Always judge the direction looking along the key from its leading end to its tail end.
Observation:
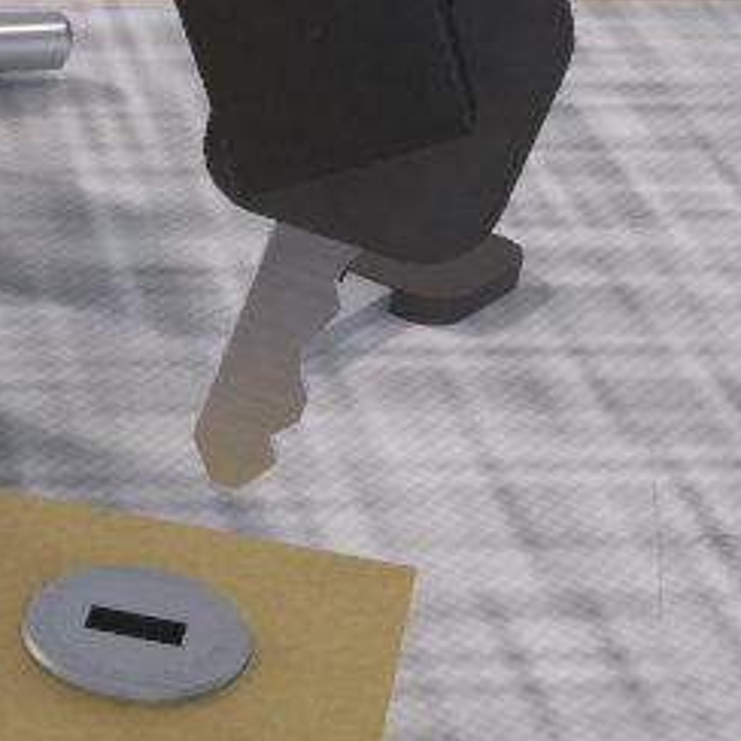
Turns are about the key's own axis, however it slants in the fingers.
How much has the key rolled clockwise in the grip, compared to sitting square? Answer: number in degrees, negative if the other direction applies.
-0.6

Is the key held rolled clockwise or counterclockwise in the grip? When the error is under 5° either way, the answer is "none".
none
